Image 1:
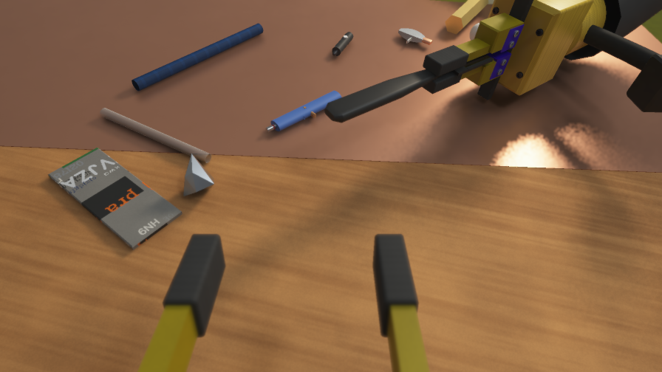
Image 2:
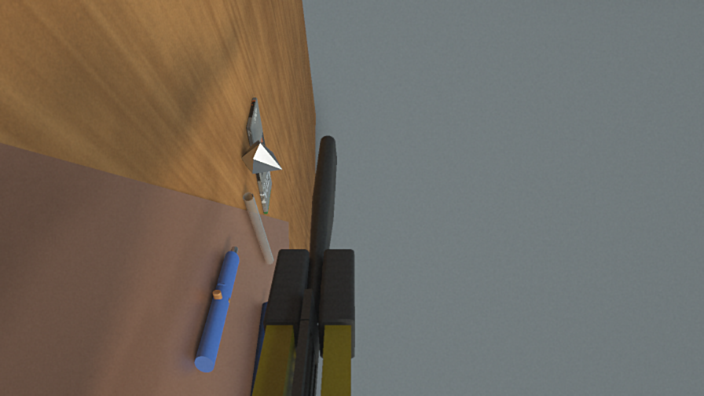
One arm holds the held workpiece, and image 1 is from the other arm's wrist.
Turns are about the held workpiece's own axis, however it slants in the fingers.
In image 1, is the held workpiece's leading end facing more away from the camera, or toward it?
toward
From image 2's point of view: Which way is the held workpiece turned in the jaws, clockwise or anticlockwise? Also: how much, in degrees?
anticlockwise, 4°
